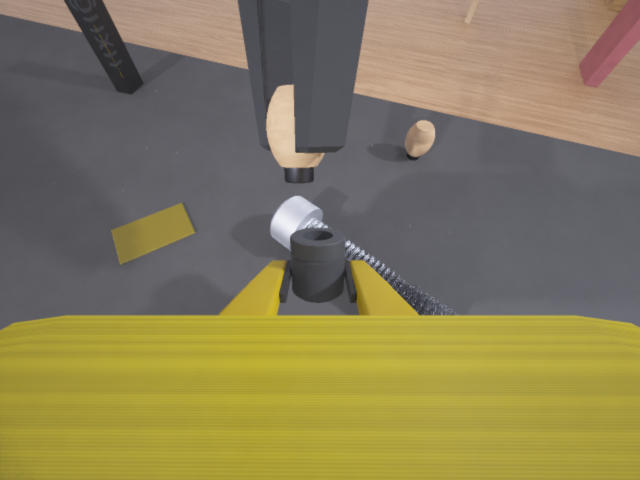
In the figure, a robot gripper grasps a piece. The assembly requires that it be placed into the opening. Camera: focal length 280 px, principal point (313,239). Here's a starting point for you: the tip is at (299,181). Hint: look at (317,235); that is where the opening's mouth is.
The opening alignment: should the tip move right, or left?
right
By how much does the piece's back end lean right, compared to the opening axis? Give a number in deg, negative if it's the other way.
0
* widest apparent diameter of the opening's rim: 30 px
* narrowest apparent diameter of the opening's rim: 10 px
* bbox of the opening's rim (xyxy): [302, 230, 332, 240]
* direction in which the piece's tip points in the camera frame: [0.01, 0.94, 0.34]
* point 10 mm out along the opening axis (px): (317,209)
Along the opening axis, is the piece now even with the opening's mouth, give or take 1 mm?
no
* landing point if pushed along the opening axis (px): (300,237)
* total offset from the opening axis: 6.8 mm
